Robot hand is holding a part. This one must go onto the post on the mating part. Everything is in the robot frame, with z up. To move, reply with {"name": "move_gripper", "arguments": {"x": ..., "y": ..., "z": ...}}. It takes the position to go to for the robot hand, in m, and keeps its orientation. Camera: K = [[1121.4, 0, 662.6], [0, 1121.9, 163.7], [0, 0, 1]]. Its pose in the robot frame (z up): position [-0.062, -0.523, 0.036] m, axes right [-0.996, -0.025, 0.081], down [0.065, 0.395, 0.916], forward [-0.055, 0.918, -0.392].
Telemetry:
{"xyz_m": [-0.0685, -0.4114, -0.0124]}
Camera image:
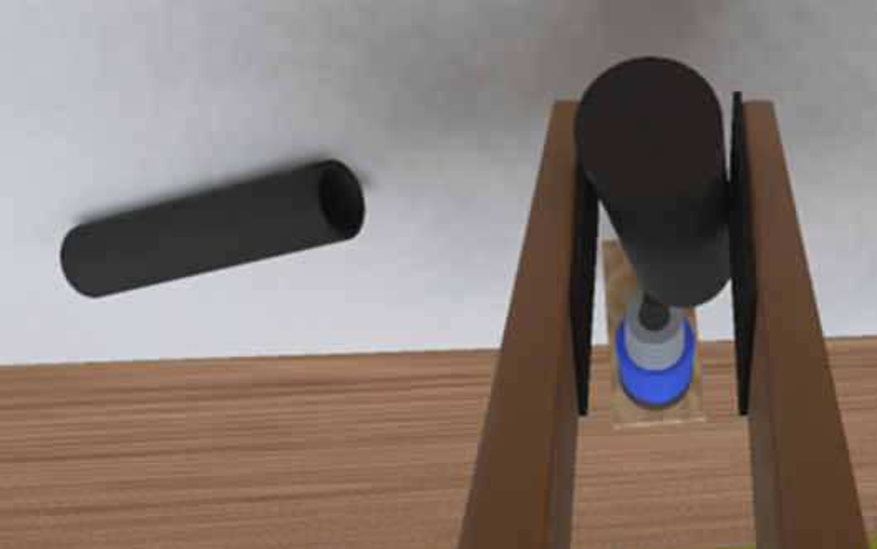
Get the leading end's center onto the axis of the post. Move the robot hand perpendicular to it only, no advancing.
{"name": "move_gripper", "arguments": {"x": -0.0643, "y": -0.4113, "z": -0.0138}}
